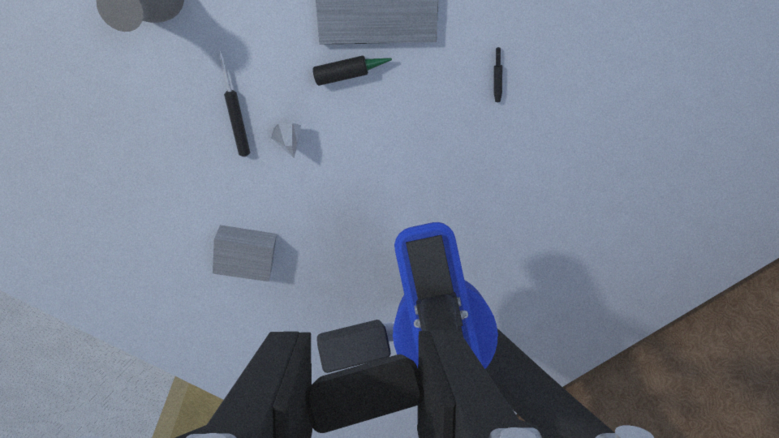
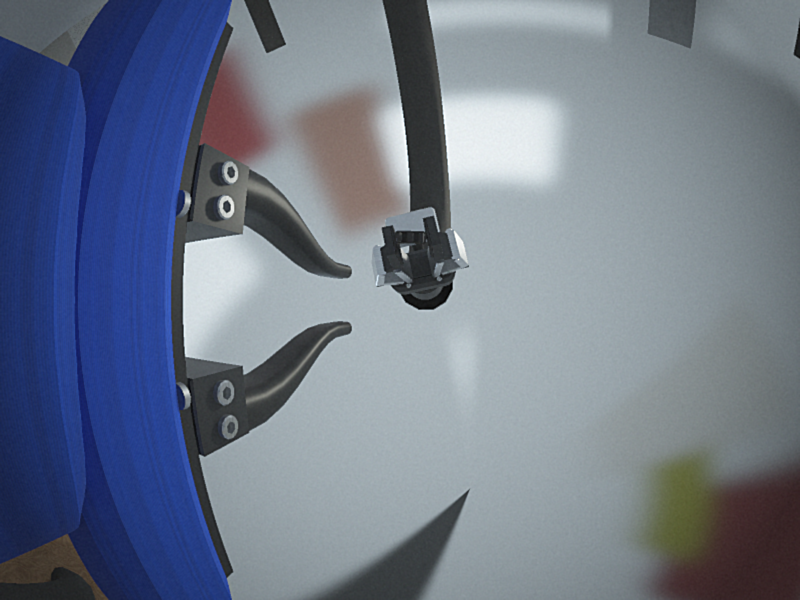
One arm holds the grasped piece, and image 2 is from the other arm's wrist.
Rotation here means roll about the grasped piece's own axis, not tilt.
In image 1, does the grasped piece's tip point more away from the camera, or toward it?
away
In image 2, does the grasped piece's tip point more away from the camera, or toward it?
toward
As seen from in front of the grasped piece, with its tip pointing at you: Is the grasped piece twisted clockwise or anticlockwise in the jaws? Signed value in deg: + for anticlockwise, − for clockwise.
-15
